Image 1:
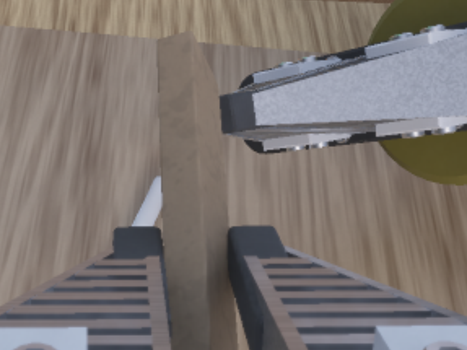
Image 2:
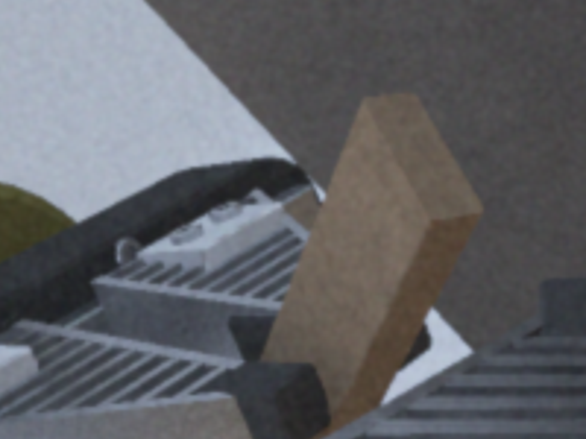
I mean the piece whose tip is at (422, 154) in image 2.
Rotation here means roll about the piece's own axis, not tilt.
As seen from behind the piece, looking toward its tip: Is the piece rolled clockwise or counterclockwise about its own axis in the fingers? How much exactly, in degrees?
21 degrees counterclockwise
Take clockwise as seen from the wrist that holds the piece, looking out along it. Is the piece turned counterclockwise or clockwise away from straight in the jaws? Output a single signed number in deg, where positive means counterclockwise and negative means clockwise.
+21
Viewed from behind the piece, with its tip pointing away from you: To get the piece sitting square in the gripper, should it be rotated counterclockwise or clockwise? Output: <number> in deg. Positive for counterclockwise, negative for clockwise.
-21
